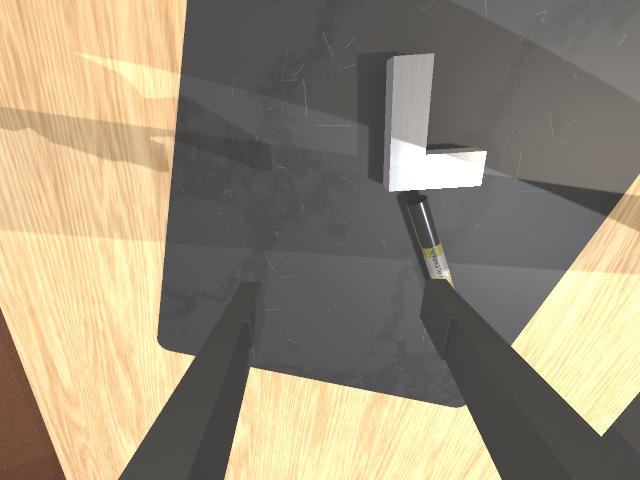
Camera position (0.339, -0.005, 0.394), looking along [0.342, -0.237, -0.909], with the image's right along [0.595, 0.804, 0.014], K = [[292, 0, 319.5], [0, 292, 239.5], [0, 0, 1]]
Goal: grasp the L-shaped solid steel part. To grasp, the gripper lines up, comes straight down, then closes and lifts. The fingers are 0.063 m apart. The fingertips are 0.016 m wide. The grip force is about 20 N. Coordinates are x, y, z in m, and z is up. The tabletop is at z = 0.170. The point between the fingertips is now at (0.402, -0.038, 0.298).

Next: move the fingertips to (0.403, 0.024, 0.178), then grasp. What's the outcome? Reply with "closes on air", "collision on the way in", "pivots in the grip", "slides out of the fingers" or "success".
collision on the way in

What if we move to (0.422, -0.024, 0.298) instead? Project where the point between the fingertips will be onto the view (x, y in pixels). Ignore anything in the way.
(398, 316)

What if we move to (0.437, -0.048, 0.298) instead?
(369, 361)

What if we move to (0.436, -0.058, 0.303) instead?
(350, 379)

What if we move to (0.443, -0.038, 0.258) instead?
(378, 304)
